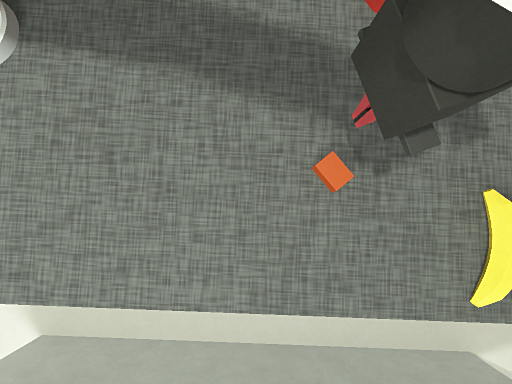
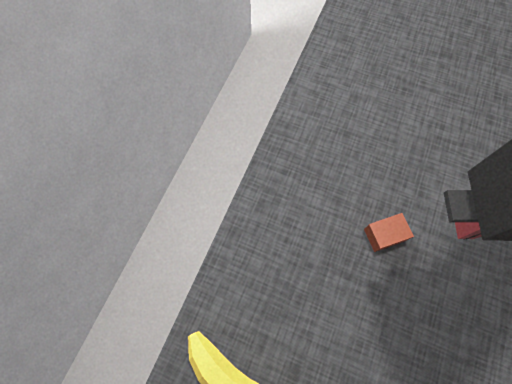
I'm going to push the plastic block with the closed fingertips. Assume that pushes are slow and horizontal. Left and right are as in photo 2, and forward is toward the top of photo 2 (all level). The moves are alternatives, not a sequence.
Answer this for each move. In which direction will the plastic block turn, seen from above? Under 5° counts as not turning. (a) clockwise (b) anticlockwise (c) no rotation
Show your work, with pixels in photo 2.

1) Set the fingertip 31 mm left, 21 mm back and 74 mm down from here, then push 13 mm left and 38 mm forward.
Center of mass: (388, 232)
Path: (394, 270) to (375, 231)
Looking along the push, its line passes 11 mm left of the center of mass.
Pushing on the left turns it clockwise.
Answer: a

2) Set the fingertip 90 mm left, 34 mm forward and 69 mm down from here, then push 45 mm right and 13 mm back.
Center of mass: (388, 232)
Path: (329, 214) to (375, 227)
Looking along the push, its line passes 1 mm left of the center of mass.
That leaves almost no lever to turn it.
Answer: c
